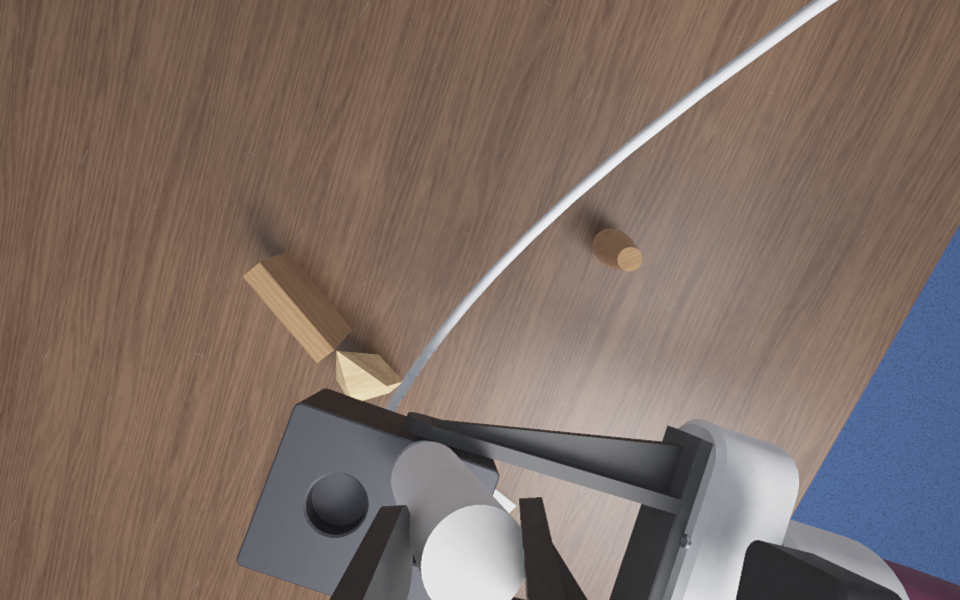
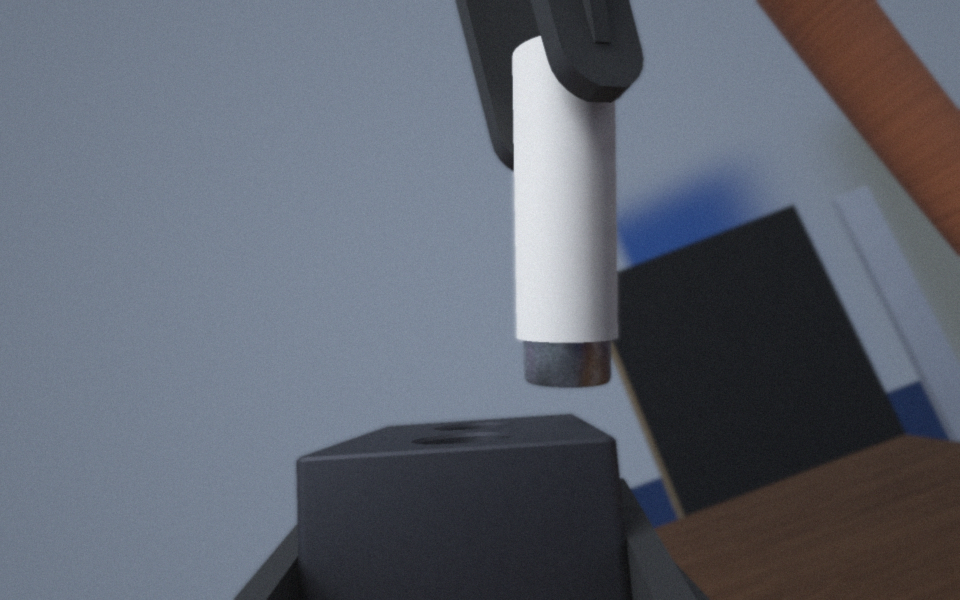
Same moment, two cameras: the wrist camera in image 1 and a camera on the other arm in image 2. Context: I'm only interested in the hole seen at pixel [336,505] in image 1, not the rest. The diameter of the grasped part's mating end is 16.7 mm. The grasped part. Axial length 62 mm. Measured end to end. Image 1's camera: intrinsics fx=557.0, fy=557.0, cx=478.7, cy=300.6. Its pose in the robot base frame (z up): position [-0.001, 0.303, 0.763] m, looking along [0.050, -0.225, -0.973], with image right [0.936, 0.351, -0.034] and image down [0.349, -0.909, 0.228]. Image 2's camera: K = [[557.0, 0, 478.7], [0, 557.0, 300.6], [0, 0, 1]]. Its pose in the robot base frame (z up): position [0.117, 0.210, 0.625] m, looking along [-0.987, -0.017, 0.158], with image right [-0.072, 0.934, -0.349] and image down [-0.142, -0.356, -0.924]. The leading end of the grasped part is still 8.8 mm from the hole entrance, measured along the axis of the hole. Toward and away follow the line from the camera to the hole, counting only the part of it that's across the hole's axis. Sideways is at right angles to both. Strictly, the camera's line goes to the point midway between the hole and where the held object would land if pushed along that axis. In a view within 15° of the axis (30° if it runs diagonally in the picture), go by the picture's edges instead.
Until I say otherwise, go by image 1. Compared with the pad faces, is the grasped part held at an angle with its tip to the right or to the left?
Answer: left
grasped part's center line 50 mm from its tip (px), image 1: (461,535)
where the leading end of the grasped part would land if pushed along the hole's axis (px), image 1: (423,462)
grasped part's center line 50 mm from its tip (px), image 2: (563,118)
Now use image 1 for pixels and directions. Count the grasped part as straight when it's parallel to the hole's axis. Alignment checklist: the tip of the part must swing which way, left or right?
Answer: right
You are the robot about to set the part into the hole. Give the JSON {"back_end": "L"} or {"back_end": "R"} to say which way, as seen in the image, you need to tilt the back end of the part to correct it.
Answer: {"back_end": "L"}
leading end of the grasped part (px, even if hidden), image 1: (422,470)
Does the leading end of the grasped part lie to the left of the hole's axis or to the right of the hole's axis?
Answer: right
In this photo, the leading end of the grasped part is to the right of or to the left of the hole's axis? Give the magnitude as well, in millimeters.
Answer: right, 19.6 mm
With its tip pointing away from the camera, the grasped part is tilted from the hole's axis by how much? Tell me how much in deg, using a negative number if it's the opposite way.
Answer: 4
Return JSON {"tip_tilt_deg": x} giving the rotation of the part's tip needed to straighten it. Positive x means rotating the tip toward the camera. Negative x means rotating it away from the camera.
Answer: {"tip_tilt_deg": 4}
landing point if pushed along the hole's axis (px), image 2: (571,427)
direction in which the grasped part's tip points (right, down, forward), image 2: [0.02, 1.00, 0.03]
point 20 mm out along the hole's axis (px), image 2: (468,338)
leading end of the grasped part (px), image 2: (567,380)
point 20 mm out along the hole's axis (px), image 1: (321,530)
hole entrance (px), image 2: (474,425)
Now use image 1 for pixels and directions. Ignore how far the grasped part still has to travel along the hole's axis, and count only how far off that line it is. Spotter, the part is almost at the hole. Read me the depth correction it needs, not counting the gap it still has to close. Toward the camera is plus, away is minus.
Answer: -20.2 mm
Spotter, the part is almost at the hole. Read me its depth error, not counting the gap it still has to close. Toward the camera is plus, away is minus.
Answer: +20.2 mm
